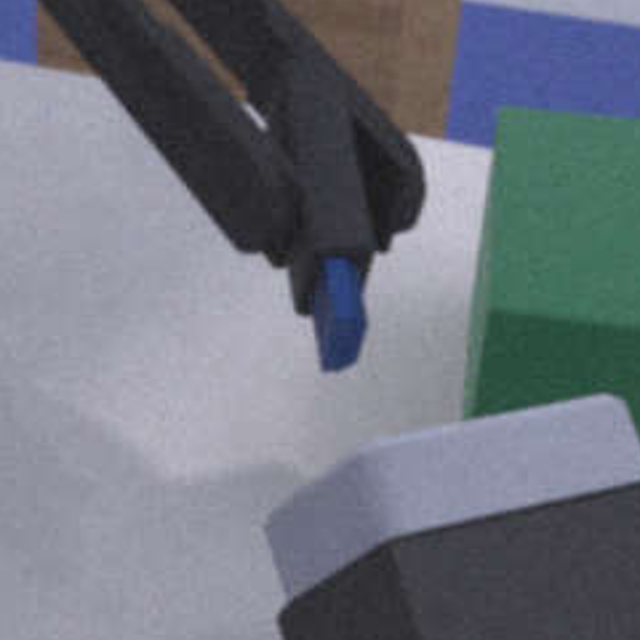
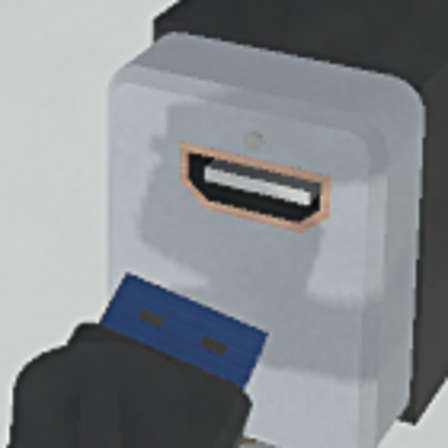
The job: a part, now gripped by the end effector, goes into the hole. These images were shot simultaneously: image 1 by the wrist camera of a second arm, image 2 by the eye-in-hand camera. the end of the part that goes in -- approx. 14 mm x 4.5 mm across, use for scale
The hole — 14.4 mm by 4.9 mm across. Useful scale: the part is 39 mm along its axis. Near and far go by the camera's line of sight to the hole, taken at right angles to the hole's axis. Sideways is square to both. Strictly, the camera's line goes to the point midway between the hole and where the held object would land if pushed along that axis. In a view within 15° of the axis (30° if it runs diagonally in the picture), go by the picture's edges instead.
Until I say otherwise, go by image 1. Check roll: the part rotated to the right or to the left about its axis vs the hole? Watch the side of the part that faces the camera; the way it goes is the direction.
left
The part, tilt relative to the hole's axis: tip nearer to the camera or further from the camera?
nearer
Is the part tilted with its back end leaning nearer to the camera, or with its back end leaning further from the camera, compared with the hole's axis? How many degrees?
further, 11.8°
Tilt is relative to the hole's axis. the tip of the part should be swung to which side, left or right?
right
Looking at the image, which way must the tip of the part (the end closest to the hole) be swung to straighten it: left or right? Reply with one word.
right
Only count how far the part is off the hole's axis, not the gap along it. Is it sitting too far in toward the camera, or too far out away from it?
Too far out away from it
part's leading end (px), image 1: [345, 346]
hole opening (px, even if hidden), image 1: [362, 474]
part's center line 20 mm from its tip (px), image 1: [321, 213]
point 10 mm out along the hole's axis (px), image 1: [337, 399]
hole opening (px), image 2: [252, 189]
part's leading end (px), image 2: [193, 316]
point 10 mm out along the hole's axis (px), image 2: [208, 231]
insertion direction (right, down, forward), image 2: [0.49, -0.25, 0.84]
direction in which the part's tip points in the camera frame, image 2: [0.38, -0.46, 0.80]
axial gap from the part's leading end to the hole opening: 1.71 cm
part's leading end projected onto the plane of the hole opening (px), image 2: [269, 237]
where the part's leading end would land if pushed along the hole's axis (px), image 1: [389, 472]
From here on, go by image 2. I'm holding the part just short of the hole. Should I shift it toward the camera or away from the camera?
I should shift it toward the camera.
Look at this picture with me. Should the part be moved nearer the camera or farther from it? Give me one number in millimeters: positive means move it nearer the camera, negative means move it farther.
+2.7 mm
